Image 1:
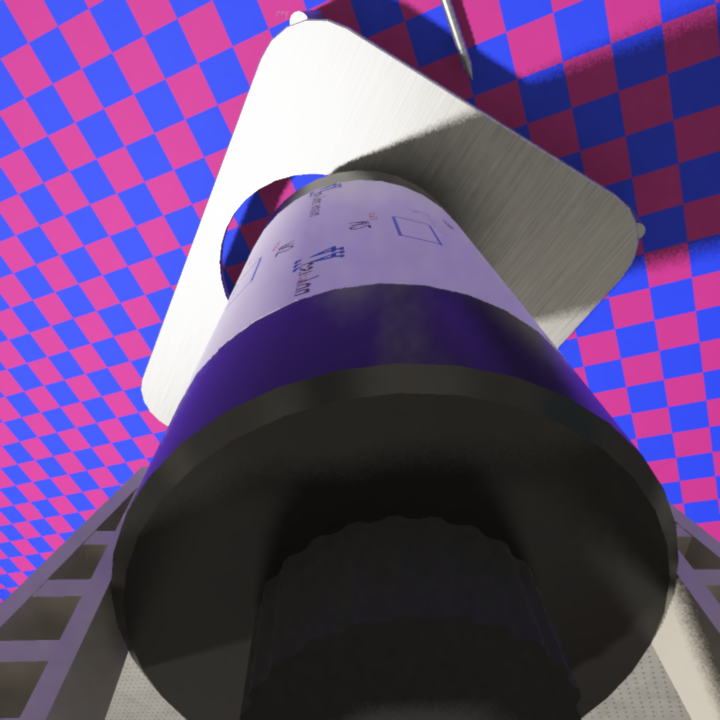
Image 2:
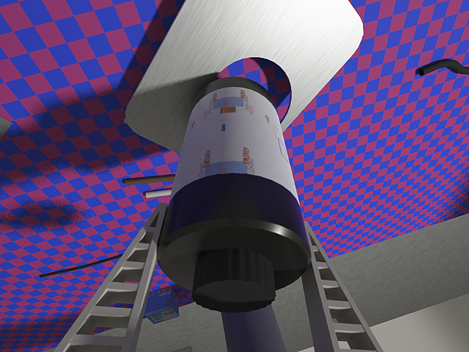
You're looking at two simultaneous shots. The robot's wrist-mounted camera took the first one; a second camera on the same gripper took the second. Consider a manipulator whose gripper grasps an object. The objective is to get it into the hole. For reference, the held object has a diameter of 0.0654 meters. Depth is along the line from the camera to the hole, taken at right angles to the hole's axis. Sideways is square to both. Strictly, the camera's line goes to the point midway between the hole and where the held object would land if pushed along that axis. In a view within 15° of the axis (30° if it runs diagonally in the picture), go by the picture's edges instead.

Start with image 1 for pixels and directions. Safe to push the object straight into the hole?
No. Swing the object's tail end 8° left and 11° away from the camera, pivoting on its leading end. Move the object 0.010 m left and 0.012 m away from the camera. Then slide it straight in.
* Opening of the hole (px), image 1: (322, 283)
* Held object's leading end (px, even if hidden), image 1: (360, 280)
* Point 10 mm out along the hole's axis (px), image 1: (315, 296)
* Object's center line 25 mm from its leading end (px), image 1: (363, 310)
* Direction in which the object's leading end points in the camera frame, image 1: [-0.04, -0.45, 0.89]
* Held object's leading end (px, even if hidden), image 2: (234, 117)
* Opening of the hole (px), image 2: (249, 104)
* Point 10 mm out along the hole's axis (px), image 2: (253, 109)
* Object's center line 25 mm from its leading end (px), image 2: (234, 135)
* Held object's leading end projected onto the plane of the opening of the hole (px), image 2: (231, 111)
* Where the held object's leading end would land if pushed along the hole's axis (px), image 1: (366, 266)
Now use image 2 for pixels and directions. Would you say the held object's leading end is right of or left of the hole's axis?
Left
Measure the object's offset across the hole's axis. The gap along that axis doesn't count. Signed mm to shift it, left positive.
-16 mm
